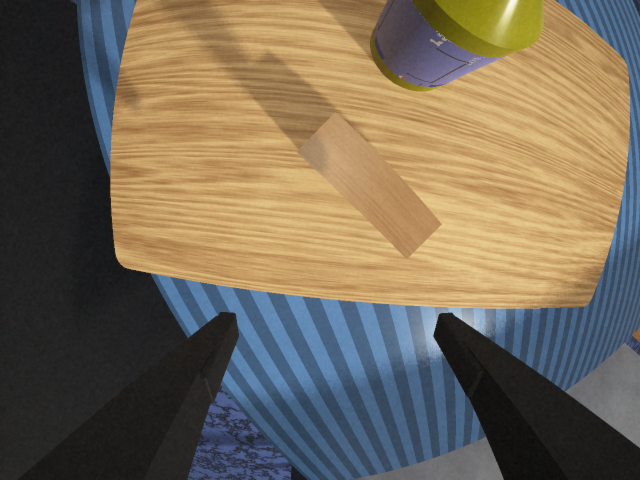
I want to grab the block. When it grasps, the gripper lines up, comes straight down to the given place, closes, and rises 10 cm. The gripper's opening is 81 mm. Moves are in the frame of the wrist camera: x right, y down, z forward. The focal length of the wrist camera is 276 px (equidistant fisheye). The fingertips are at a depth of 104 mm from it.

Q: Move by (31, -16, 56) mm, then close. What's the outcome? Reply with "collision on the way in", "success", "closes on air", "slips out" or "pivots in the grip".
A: closes on air
